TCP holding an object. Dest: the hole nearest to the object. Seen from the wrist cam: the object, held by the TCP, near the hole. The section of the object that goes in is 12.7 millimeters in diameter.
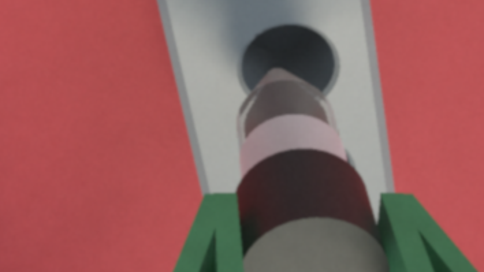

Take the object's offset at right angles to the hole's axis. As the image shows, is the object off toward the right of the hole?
No
